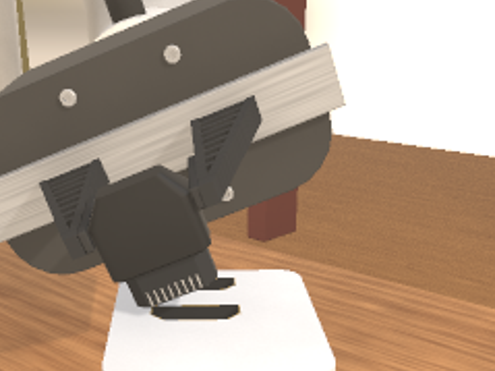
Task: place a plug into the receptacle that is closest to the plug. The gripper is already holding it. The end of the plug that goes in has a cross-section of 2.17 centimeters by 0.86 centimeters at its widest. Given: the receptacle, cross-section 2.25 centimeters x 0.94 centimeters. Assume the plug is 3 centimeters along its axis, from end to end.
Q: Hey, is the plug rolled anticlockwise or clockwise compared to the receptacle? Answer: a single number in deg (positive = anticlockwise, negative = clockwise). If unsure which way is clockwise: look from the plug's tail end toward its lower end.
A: 0
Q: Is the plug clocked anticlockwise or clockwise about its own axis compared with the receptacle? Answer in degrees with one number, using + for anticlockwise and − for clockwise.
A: 0
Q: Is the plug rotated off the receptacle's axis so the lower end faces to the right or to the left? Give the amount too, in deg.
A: right, 21°
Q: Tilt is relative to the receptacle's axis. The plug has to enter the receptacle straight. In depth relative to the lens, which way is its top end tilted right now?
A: Toward the lens
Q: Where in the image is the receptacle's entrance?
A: (195, 312)
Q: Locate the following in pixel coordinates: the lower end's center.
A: (177, 291)
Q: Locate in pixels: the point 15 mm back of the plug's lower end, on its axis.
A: (153, 237)
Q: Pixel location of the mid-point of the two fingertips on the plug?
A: (141, 221)
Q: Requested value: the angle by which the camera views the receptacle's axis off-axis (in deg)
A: 68°
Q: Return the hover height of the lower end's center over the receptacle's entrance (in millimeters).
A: 6 mm
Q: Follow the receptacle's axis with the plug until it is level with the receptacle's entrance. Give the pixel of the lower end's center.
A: (178, 312)
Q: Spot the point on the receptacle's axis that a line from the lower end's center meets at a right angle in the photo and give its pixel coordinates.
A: (195, 290)
